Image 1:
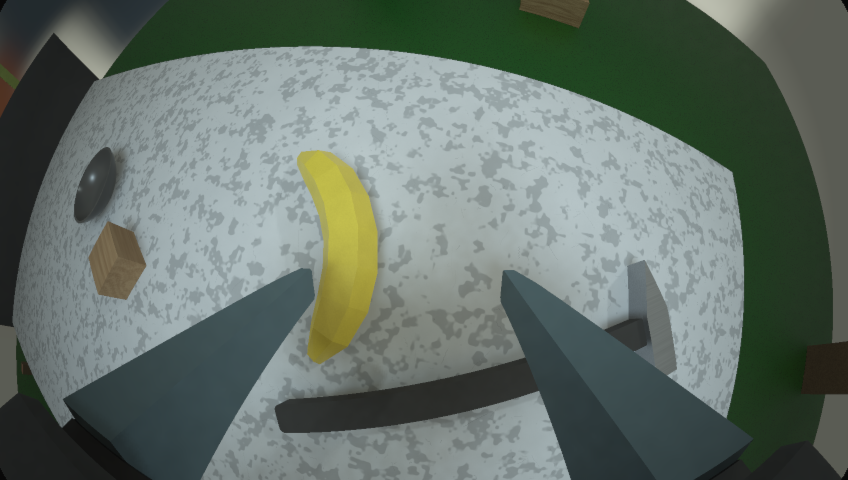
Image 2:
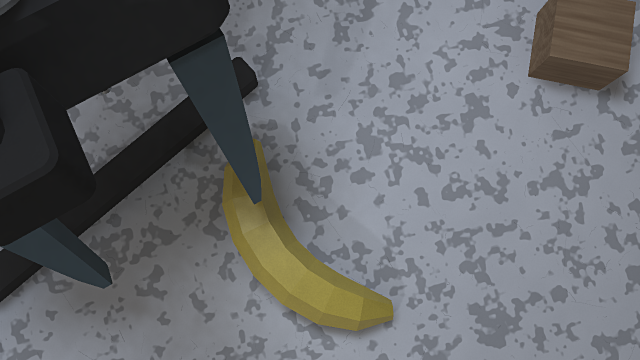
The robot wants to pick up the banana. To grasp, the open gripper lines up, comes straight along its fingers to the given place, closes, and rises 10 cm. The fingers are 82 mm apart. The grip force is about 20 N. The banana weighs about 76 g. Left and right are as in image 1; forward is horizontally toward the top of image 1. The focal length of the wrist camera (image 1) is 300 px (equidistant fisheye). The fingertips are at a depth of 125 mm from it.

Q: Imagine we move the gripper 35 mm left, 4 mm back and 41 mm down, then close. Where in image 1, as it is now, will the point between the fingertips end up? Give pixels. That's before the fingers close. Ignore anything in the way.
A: (348, 300)

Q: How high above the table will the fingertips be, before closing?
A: 11 mm

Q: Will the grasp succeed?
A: Yes
